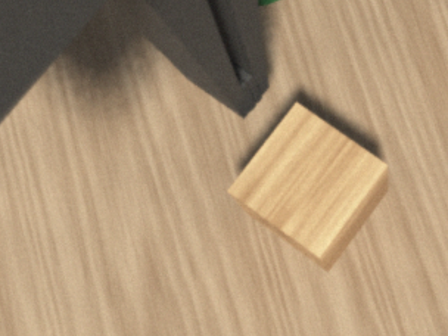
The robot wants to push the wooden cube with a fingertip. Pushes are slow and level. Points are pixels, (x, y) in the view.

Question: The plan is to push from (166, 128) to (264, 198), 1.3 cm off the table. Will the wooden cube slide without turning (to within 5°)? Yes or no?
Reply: No
